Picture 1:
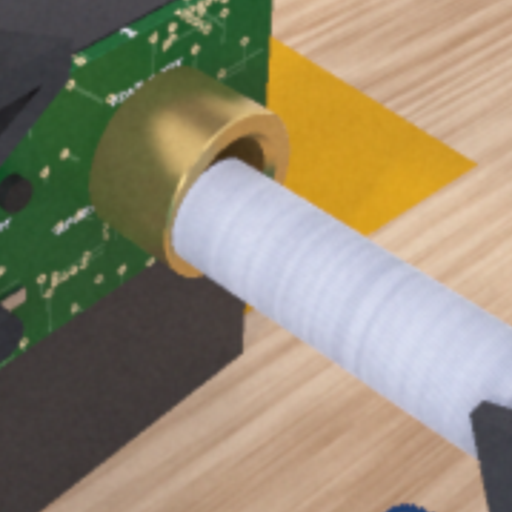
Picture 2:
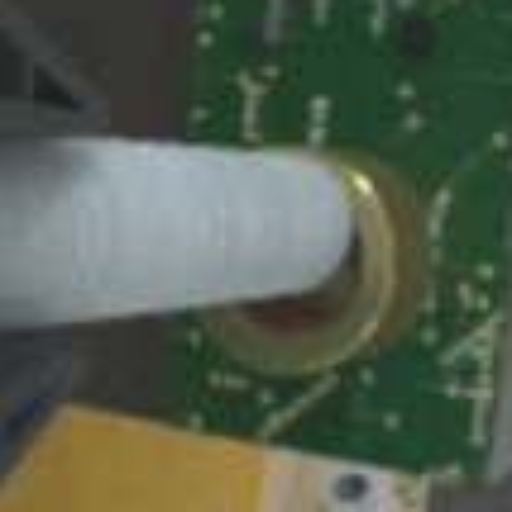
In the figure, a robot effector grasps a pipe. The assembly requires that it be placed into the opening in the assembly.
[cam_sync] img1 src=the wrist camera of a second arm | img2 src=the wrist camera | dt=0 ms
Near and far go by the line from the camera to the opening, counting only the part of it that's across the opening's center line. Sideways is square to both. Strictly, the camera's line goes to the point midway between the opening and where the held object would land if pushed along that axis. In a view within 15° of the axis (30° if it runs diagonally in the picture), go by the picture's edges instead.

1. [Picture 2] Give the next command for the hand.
Move the pipe 4.5 mm down in the image and 0.7 mm away from the camera. Then guide it straight in.
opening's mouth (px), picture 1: [231, 195]
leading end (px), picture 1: [212, 209]
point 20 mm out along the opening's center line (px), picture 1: [330, 258]
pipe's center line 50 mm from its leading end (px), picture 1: [484, 385]
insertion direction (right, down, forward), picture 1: [-0.72, -0.36, 0.59]
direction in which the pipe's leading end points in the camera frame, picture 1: [-0.72, -0.36, 0.59]
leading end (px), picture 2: [286, 224]
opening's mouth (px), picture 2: [283, 259]
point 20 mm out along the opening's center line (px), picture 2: [209, 265]
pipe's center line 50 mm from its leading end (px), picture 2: [57, 229]
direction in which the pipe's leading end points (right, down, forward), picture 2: [0.48, 0.00, 0.88]
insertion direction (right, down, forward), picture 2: [0.48, 0.00, 0.88]
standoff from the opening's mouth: 0.2 mm
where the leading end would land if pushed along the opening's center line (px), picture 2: [286, 224]
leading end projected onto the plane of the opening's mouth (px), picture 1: [211, 209]
